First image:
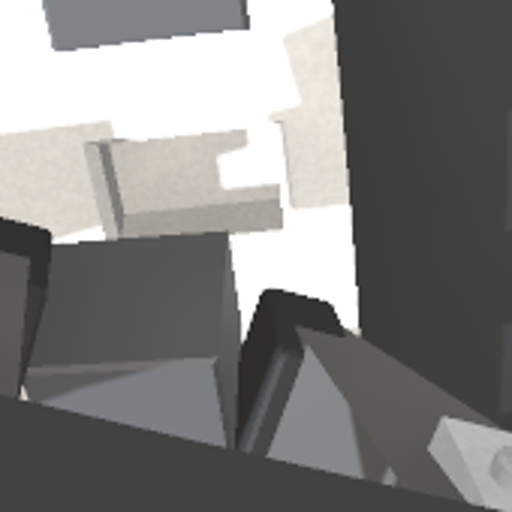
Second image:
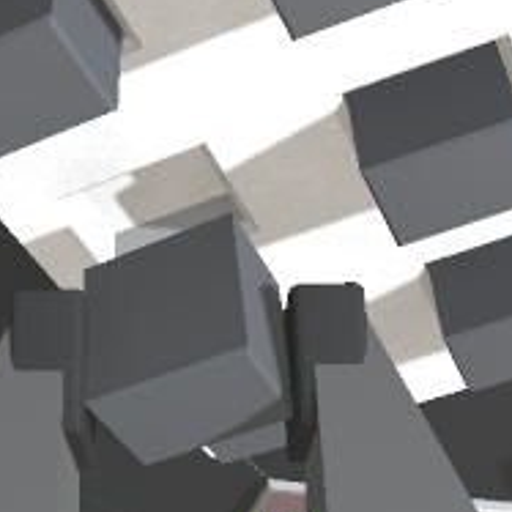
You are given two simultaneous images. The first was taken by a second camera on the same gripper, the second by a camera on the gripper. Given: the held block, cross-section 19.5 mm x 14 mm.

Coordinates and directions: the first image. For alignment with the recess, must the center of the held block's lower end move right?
yes

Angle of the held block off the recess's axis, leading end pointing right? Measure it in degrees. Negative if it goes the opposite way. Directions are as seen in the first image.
+3

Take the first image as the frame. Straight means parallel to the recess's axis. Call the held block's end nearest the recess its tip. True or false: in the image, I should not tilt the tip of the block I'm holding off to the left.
False

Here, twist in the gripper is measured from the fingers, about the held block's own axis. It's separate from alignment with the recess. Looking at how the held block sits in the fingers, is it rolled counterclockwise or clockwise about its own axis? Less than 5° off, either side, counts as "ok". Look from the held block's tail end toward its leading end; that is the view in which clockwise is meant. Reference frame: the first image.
counterclockwise

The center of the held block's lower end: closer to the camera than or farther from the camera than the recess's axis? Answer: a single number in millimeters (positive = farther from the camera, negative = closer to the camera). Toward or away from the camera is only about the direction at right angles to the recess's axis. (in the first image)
+3

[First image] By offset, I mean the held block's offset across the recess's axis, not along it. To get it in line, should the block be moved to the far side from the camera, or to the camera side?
To the camera side, 3 mm.

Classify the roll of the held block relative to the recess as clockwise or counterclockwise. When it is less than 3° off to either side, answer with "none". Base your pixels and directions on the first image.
none

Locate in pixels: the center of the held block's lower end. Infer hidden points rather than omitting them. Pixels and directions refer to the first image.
[148, 284]

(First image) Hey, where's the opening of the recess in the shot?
[193, 194]

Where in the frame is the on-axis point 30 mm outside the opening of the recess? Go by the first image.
[186, 367]

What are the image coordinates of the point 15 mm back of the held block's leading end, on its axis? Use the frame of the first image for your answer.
[134, 377]

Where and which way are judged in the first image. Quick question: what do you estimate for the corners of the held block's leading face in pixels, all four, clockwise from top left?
[56, 244], [223, 232], [237, 323], [80, 332]

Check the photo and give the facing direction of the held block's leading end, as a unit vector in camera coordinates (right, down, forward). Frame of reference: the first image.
[0.10, -0.68, 0.73]

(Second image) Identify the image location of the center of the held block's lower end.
[182, 273]

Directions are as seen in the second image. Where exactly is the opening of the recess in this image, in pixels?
[154, 217]

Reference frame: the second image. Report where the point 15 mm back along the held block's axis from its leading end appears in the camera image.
[189, 371]

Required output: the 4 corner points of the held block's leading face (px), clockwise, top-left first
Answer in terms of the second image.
[89, 267], [229, 213], [272, 280], [139, 328]

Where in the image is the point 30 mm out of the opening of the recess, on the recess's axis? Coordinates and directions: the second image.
[153, 404]

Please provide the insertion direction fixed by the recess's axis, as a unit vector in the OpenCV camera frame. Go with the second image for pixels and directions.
[-0.04, -0.75, 0.66]

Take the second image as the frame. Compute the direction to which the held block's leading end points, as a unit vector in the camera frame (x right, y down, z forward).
[-0.09, -0.73, 0.67]

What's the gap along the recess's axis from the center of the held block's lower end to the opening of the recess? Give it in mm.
14 mm

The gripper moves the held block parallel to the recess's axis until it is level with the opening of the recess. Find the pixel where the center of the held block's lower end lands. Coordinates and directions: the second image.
[180, 195]

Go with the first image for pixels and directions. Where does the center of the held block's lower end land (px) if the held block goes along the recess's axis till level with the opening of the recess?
[154, 212]

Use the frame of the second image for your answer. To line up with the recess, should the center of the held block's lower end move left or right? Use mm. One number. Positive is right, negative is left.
-4

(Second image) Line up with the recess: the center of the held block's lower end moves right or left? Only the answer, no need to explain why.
left
